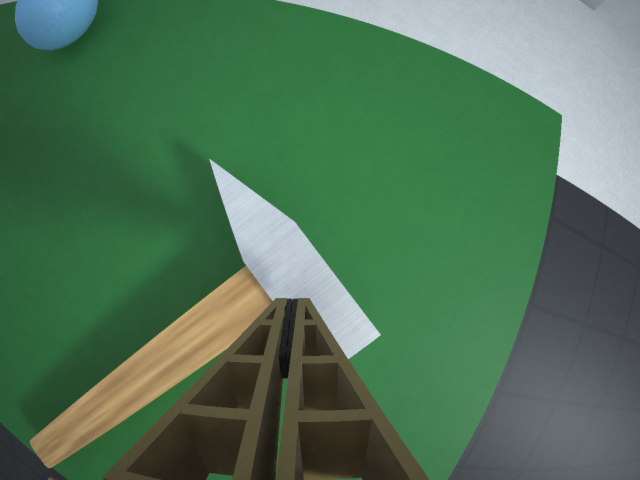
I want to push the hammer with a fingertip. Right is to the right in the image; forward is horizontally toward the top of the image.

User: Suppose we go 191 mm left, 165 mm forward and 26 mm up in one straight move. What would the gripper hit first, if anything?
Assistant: Nothing
